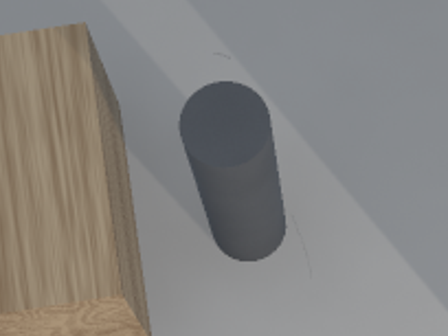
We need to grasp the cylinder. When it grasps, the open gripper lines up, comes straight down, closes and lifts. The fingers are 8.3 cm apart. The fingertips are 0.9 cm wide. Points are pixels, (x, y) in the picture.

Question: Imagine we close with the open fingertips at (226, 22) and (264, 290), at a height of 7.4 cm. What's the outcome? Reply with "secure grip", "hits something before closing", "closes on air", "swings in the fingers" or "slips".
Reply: secure grip
